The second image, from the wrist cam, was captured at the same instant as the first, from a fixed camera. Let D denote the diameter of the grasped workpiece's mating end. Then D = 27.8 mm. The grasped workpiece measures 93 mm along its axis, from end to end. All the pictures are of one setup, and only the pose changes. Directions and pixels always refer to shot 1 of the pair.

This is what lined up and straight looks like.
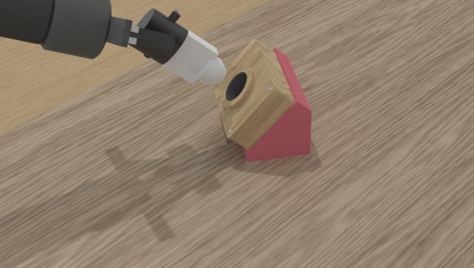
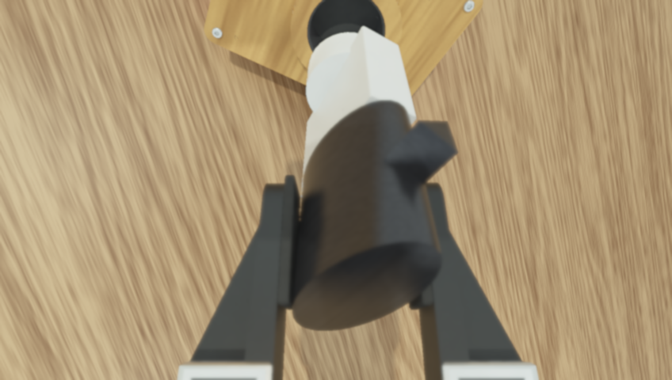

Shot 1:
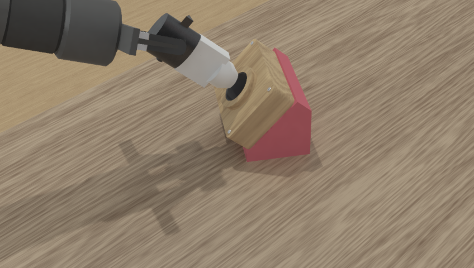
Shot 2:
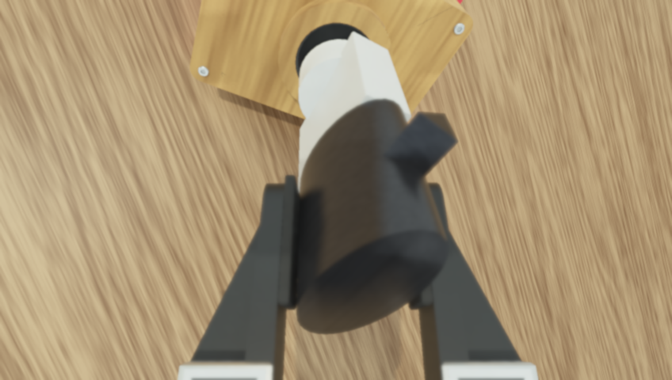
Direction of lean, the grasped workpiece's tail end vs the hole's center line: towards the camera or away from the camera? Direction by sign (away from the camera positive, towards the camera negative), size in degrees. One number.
0
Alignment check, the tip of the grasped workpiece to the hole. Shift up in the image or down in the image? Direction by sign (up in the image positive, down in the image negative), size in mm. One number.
-2.9
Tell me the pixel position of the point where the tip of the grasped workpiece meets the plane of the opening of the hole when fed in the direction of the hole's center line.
[237, 83]
